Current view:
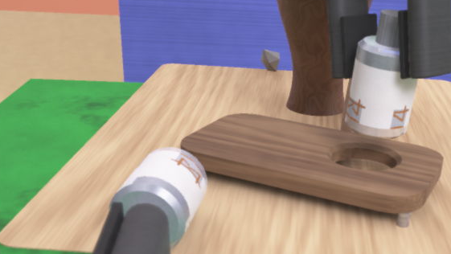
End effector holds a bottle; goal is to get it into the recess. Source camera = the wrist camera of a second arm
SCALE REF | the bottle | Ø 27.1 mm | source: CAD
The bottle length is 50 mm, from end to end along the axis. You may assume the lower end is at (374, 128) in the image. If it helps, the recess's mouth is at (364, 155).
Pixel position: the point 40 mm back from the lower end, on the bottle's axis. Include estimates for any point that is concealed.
(392, 38)

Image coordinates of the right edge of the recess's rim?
(397, 159)

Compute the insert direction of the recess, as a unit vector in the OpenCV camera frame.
[-0.05, 0.89, 0.45]

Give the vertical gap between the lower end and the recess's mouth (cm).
1.17 cm

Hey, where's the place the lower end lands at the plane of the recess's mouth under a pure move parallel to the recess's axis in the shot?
(371, 153)

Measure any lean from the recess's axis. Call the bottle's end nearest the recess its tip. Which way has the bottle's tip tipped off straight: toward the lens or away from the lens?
Away from the lens, by 2.8°.

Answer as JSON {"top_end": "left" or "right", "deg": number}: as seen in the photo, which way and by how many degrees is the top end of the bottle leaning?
{"top_end": "right", "deg": 3.8}

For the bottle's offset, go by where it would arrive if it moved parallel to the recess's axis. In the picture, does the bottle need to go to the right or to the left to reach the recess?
It needs to go to the left.

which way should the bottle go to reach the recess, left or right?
left

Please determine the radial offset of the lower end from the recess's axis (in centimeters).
0.50 cm
